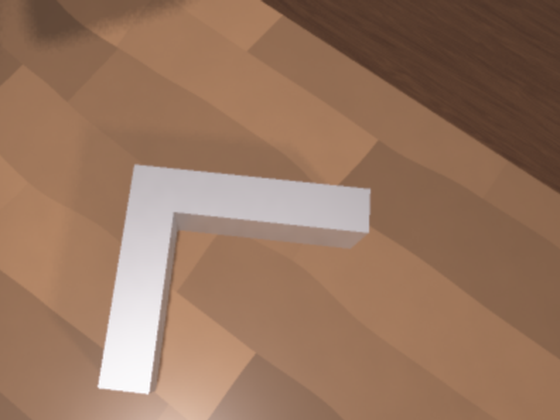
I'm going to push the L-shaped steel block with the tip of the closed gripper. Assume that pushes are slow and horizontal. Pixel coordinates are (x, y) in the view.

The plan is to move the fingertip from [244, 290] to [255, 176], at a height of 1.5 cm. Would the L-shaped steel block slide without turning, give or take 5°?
No
